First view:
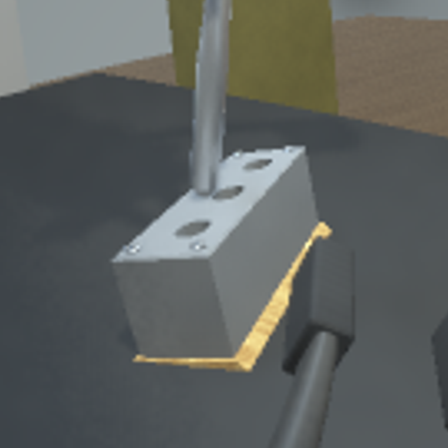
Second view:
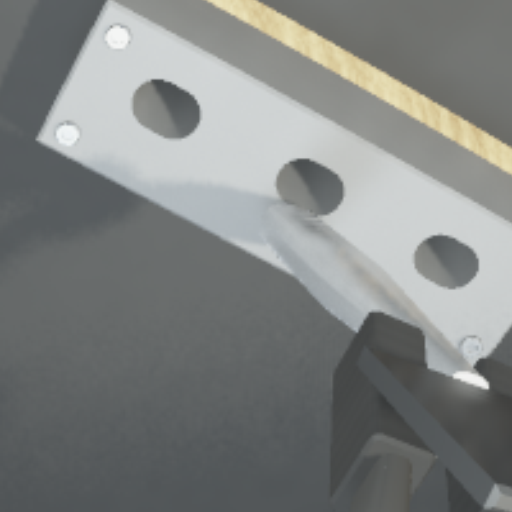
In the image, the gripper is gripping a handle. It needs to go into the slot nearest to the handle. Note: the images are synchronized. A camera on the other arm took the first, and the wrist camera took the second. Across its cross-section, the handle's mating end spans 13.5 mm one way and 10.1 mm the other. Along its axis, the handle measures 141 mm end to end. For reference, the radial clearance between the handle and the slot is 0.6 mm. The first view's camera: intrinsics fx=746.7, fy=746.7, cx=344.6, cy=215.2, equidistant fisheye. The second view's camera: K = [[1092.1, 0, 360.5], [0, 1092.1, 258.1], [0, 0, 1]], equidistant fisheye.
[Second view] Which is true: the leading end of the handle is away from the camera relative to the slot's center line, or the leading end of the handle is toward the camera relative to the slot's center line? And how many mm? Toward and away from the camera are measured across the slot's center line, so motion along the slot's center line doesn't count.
away, 8.5 mm

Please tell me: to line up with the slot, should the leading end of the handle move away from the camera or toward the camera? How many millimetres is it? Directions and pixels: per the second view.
toward, 8.5 mm

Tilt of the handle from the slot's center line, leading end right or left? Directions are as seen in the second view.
left

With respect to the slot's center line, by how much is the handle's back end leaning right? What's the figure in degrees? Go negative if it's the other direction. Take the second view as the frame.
14

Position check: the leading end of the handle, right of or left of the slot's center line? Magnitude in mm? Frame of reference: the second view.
left, 4.2 mm

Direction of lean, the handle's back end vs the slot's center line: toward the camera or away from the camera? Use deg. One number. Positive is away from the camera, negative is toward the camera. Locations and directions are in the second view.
-14

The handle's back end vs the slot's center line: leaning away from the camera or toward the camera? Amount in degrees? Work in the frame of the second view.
toward, 14°
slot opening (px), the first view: (228, 193)
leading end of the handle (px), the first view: (204, 191)
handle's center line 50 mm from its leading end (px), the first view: (212, 65)
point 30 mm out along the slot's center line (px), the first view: (211, 114)
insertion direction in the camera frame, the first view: [0.16, 0.93, 0.35]
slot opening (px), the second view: (310, 187)
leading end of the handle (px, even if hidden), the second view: (286, 226)
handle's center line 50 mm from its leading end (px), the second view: (351, 286)
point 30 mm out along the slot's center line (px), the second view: (306, 252)
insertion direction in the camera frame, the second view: [-0.02, -0.45, 0.89]
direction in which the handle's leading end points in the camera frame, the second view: [-0.28, -0.23, 0.93]
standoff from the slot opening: 1.3 mm
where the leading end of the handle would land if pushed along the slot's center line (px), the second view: (286, 223)
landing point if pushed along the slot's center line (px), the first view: (205, 195)

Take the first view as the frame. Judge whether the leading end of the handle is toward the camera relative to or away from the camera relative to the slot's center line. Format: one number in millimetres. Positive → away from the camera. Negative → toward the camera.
4.2

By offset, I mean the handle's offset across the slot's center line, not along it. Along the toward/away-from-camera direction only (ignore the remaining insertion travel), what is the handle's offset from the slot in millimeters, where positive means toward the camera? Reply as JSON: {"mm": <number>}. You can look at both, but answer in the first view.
{"mm": -4.2}

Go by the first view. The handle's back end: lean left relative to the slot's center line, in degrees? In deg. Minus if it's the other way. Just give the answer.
-14

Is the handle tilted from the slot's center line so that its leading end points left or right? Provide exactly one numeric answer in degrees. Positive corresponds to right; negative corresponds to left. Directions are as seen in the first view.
-14
